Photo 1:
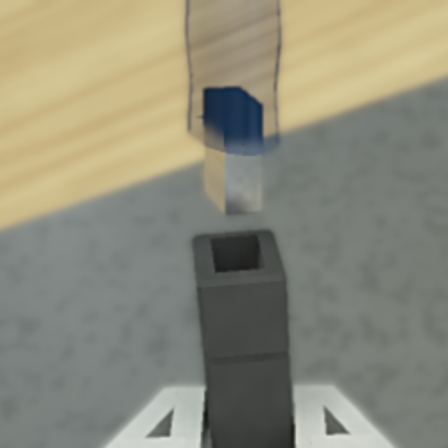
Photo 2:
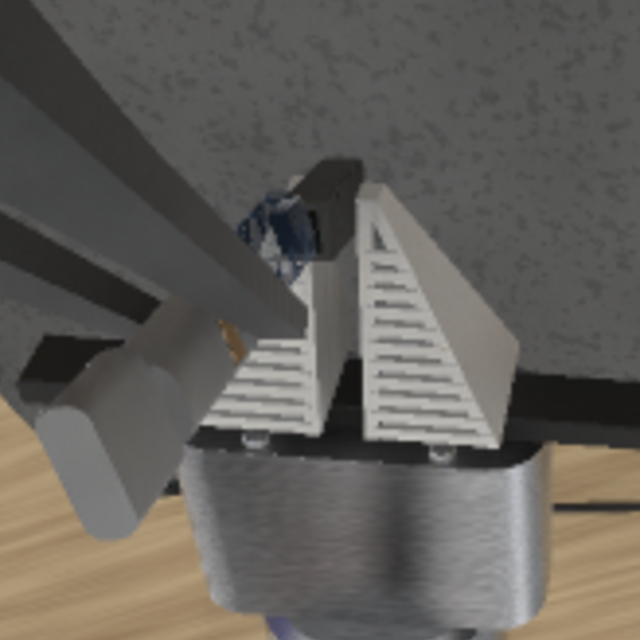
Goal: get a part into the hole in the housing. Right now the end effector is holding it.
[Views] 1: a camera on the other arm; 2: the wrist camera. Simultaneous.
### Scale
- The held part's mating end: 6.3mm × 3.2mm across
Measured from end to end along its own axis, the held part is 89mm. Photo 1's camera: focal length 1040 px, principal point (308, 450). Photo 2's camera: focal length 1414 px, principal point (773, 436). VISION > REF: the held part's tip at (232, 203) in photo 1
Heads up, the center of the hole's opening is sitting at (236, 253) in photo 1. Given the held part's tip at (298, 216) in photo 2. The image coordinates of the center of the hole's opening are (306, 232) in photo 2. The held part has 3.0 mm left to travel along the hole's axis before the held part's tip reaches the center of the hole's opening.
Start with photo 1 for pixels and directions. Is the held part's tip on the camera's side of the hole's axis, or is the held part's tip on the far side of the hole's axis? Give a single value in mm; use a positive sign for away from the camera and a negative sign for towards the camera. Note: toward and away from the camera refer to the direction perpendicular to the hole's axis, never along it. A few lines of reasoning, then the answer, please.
Photo 1: tip at (232, 203), hole at (236, 253)
Photo 2: tip at (298, 216), hole at (306, 232)
Let g be the gap along the axis, d the offset away from photo 1's camera, and s the offset to the right in photo 1
s ≈ -0.1 mm
In photo 1 it looks 4.1 mm out along the axis: 0.92 g + 0.4 d = 4.1
In photo 2 it looks -1.0 mm out along the axis: 0.44 g - 0.66 d - 0.61 s = -1.0
Solving: g = 2.9 mm, d = 3.5 mm
Answer: 3.5

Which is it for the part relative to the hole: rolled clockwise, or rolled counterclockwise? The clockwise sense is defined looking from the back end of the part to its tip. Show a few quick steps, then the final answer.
Across its tip, its midline runs from (214, 204) to (250, 201)
Matched to the hole, that would run from (213, 203) to (251, 203)
So it's rolled about 13° counterclockwise
Answer: Counterclockwise

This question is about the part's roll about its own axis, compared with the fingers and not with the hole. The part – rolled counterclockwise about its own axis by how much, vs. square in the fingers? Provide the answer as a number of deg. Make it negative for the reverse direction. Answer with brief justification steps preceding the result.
Across its tip, its midline runs from (214, 204) to (250, 201)
Square in the fingers, that would run from (213, 203) to (251, 203)
So it's rolled about 13° counterclockwise
Answer: 13

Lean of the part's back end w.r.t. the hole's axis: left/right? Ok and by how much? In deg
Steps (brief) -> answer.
Tip at (232, 203)
10 mm back along its center line: (232, 79)
If it were straight, that would be at (223, 80)
The difference has a component of 8.6 px right
At about 12.73 px/mm, that's 8.6 / 12.73 = 0.7 mm
Its back end leans asin(0.7 / 10) = 4° that way, so its tip points left
Answer: Right, 4 deg
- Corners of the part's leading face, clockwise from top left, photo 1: (204, 192), (239, 190), (262, 213), (224, 217)
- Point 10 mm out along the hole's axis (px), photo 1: (228, 132)
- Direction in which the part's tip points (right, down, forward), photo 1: [-0.04, 0.85, 0.53]
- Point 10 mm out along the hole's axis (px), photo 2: (287, 253)
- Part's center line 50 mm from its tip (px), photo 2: (203, 332)
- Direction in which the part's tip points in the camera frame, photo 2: [-0.07, -0.43, 0.90]
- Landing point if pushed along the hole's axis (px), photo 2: (303, 210)
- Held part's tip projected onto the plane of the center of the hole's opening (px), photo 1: (234, 236)

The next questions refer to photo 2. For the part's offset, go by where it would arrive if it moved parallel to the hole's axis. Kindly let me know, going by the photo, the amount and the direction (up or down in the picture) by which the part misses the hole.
Up, 3.5 mm

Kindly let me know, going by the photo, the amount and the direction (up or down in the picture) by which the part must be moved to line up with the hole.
Down, 3.5 mm
